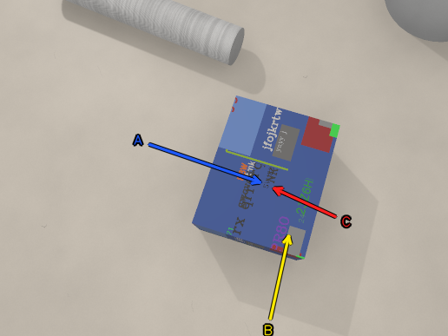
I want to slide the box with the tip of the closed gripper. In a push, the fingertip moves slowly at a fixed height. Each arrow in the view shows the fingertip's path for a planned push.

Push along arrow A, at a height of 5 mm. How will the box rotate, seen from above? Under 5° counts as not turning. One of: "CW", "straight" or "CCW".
straight

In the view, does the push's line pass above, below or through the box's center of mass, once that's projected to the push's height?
Through it

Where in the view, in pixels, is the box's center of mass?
(266, 179)

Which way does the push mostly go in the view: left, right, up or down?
right

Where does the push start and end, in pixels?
From (149, 144) to (259, 182)
